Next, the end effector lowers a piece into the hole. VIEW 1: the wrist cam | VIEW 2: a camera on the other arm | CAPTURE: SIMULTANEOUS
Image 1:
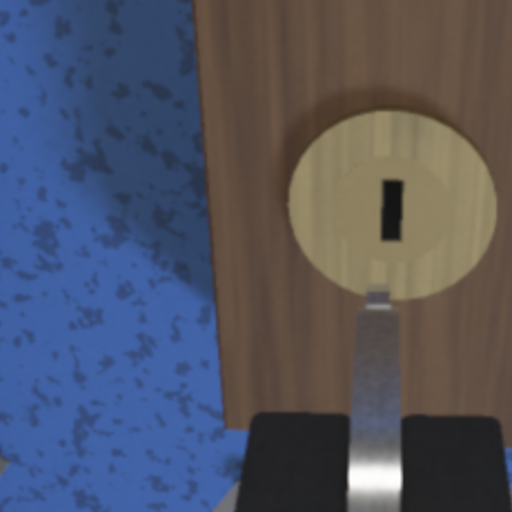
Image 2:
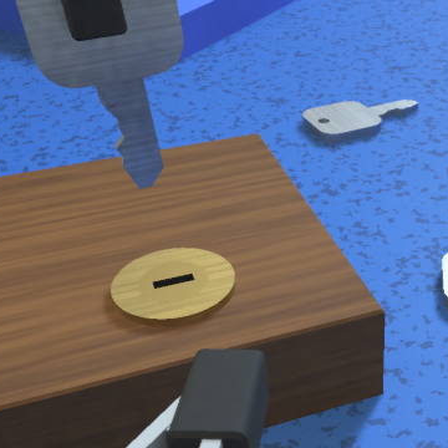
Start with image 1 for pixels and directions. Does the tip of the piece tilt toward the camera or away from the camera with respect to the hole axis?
Away
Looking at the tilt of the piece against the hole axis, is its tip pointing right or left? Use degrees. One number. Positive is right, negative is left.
-4
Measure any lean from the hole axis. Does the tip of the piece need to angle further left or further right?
Further right
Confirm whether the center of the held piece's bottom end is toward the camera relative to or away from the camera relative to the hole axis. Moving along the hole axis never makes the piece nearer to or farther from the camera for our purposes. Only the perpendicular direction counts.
Toward
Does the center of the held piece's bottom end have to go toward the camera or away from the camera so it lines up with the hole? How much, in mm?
Away, 1.7 mm
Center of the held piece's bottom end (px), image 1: [378, 294]
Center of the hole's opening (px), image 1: [391, 210]
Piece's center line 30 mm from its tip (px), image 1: [374, 486]
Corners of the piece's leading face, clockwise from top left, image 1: [367, 283], [389, 284], [389, 304], [366, 304]
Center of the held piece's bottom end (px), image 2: [145, 185]
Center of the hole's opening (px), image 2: [173, 281]
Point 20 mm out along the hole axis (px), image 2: [155, 190]
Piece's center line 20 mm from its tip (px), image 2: [116, 71]
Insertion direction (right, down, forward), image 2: [0.00, 0.77, 0.64]
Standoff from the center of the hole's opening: 21.4 mm
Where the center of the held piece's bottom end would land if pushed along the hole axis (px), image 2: [165, 282]
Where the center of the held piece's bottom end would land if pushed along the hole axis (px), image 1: [392, 197]
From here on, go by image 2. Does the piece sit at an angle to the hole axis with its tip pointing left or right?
Right
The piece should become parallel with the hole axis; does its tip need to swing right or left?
Left
